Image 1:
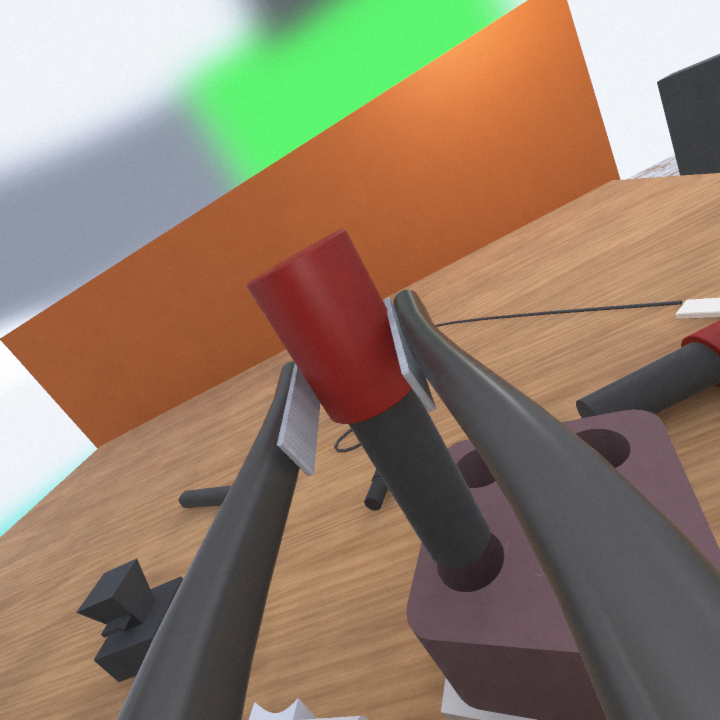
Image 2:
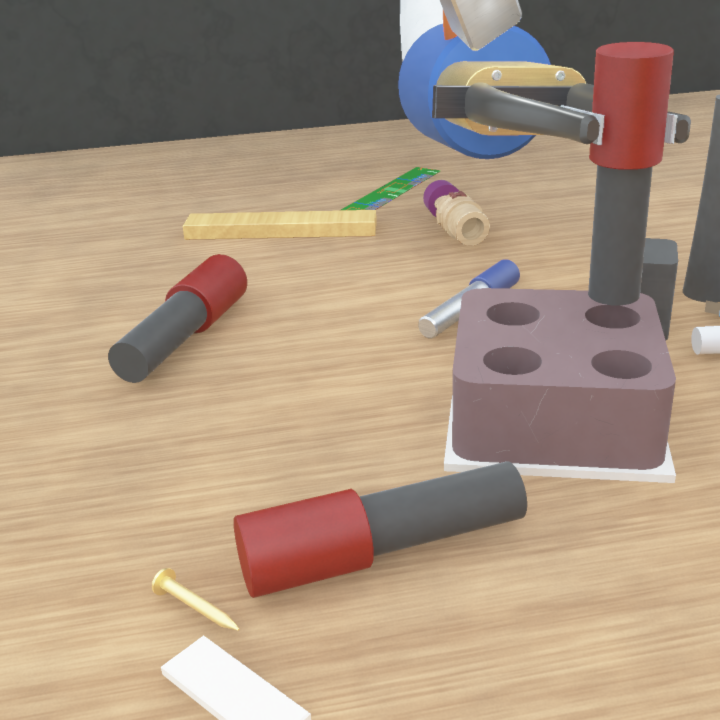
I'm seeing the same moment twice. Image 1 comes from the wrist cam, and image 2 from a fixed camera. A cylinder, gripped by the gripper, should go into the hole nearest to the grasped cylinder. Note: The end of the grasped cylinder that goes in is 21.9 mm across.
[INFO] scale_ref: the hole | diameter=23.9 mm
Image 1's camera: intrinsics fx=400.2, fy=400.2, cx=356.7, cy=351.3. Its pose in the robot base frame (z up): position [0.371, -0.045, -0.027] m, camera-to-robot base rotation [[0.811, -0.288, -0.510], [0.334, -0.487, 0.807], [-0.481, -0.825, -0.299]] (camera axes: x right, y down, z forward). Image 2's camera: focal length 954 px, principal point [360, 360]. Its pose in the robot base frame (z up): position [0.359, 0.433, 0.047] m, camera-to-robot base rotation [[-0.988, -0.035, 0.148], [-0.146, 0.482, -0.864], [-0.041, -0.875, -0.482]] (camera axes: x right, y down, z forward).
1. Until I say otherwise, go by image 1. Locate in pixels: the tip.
[457, 537]
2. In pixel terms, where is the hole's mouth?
[469, 558]
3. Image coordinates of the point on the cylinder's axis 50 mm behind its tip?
[390, 420]
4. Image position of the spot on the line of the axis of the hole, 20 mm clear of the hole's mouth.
[445, 517]
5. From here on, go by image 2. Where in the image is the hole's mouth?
[612, 316]
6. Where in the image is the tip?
[613, 294]
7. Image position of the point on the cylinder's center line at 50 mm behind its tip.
[623, 184]
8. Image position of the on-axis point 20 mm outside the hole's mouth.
[616, 274]
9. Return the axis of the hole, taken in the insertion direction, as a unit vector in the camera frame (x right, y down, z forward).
[0.04, 0.88, 0.48]
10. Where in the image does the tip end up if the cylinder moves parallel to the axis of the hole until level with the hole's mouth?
[611, 316]
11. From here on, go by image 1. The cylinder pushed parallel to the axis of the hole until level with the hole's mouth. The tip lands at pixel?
[470, 558]
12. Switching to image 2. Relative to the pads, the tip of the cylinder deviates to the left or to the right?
right
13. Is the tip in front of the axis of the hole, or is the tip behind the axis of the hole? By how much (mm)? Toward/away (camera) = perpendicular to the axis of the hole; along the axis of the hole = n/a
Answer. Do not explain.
behind, 0.1 mm
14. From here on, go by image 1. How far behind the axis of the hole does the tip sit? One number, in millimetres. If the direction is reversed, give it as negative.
-0.3
